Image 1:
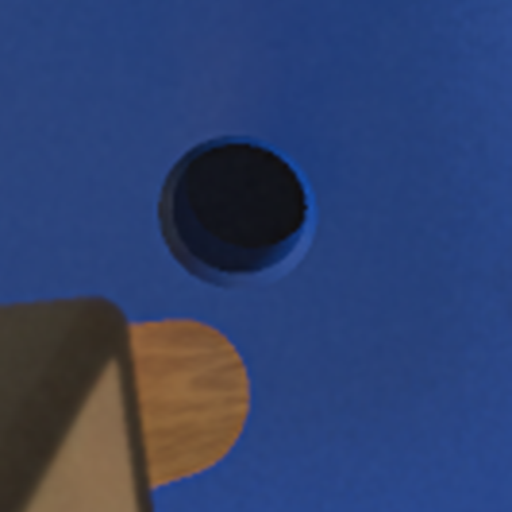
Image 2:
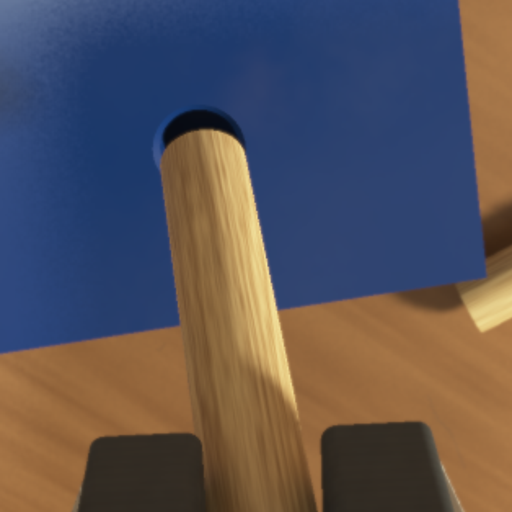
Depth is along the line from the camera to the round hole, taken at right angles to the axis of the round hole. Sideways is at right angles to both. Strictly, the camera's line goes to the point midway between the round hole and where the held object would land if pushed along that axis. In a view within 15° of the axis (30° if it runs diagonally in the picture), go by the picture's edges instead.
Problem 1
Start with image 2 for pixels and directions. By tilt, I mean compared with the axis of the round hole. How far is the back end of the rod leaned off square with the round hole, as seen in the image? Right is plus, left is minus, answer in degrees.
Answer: 8°
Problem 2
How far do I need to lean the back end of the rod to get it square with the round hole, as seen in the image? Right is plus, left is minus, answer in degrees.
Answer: -8°
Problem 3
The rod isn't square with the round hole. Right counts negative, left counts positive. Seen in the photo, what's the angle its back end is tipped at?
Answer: -8°
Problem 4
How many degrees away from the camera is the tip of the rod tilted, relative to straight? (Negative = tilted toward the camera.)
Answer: -21°
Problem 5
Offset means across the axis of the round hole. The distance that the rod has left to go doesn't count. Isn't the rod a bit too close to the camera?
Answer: Yes
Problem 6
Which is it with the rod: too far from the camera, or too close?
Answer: Too close to the camera, 5.3 mm.
